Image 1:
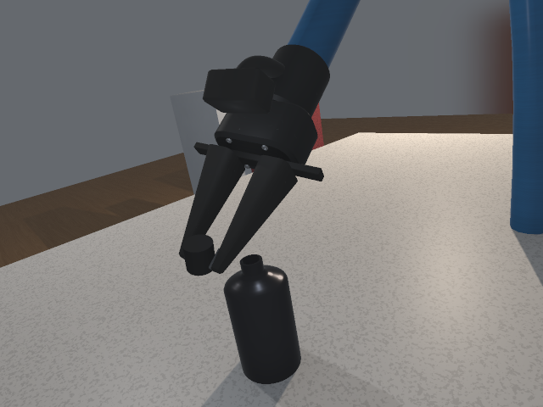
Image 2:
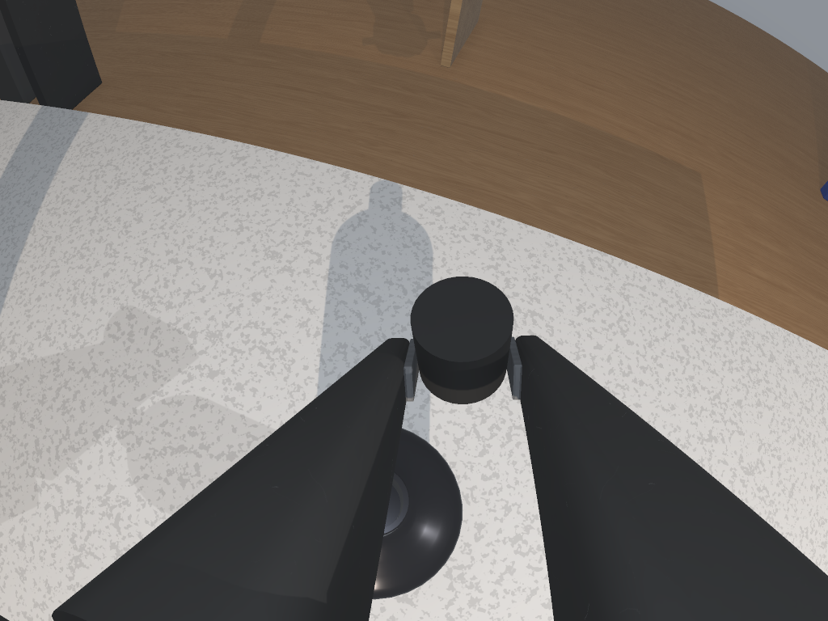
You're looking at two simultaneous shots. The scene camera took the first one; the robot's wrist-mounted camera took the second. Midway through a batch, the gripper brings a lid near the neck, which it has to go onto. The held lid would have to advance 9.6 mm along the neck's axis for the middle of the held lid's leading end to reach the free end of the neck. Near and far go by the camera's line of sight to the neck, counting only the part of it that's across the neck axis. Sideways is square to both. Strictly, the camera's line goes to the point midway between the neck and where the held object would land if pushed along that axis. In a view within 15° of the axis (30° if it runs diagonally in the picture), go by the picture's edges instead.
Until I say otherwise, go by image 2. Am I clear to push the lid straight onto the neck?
No. Swing the lid's upper end 13° to the right, pivoting on its bottom. Shift the lid 7.0 mm to the left and 38.1 mm toward the viewer. Then guide it straight on.
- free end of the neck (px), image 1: (250, 259)
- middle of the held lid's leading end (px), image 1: (201, 266)
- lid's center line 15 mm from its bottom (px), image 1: (198, 249)
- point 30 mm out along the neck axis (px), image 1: (243, 225)
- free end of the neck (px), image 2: (372, 500)
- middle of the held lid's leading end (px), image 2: (462, 364)
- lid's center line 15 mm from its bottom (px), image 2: (462, 332)
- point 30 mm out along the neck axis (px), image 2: (376, 479)
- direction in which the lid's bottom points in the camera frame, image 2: [0.10, 0.58, 0.81]
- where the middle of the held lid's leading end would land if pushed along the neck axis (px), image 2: (455, 379)
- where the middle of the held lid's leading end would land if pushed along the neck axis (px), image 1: (204, 277)
